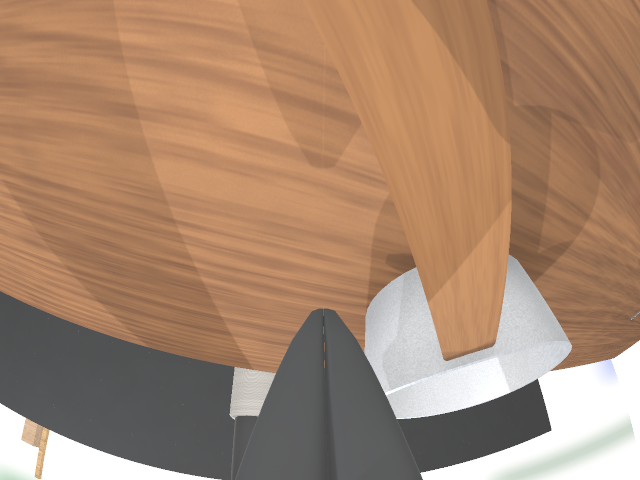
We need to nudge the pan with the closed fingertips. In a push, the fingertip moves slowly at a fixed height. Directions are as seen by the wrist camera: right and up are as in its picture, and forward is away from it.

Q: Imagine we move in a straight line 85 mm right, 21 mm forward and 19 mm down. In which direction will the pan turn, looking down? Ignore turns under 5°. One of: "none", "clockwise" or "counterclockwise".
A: clockwise

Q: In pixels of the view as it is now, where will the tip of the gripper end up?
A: (485, 329)

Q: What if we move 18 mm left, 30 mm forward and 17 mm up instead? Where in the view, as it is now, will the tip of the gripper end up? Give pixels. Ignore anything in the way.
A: (285, 261)
